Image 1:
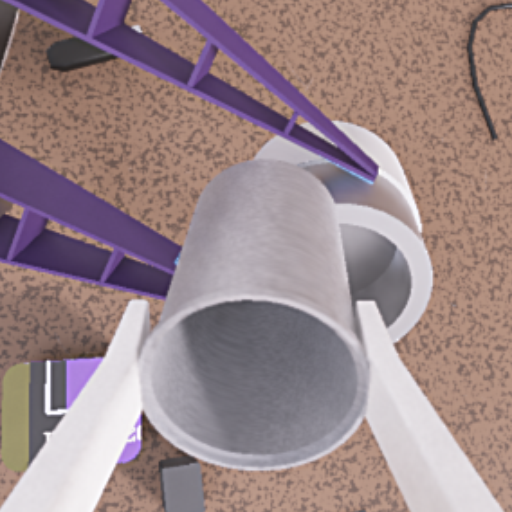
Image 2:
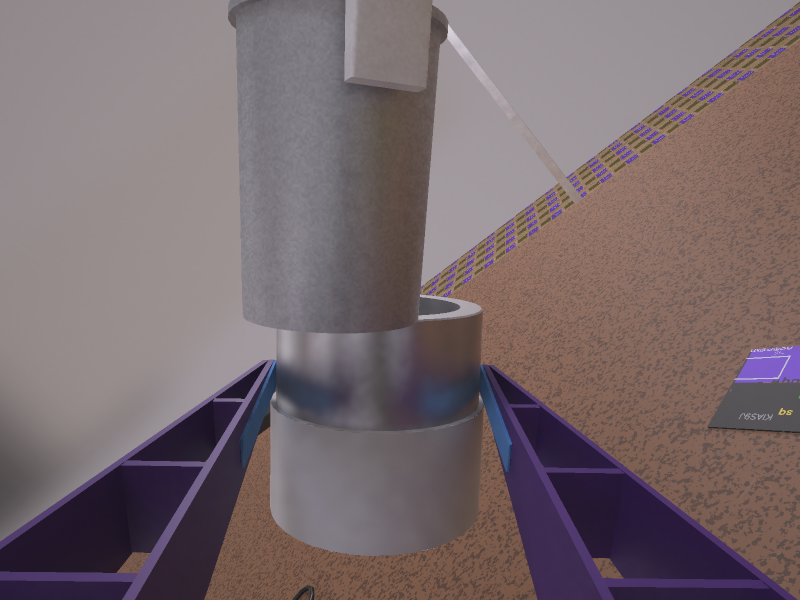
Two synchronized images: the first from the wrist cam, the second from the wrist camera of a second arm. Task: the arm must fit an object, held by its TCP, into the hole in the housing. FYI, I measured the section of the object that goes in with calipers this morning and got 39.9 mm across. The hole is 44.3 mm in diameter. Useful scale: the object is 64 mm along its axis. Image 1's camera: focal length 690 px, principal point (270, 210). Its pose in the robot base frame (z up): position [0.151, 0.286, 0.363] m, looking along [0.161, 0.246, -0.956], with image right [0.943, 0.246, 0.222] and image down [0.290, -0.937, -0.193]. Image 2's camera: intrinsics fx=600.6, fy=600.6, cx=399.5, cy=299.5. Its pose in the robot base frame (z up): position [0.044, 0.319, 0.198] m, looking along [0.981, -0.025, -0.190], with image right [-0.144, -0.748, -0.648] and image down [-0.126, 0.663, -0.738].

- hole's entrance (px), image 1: (336, 288)
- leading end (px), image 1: (266, 224)
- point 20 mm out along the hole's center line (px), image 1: (342, 332)
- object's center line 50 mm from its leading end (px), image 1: (256, 342)
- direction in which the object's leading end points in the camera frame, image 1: [0.03, -0.49, 0.87]
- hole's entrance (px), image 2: (380, 303)
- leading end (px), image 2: (331, 315)
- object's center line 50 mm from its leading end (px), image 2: (338, 89)
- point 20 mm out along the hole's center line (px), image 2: (382, 231)
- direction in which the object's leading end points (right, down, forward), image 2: [-0.05, 0.99, 0.15]
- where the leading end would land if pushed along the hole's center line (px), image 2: (331, 318)
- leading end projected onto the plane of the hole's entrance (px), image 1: (266, 222)
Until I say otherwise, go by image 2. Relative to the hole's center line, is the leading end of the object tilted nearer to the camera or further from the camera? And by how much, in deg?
further, 2°
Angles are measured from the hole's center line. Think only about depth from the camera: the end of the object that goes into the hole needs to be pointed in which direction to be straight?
Toward the camera
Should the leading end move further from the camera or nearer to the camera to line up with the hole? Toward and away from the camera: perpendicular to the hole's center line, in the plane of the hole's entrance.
further
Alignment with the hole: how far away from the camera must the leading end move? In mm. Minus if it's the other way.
28
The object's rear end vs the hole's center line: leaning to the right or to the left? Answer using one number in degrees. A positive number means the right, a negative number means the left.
1
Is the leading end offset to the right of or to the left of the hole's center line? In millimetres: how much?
left, 12 mm
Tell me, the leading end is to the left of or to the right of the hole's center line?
left
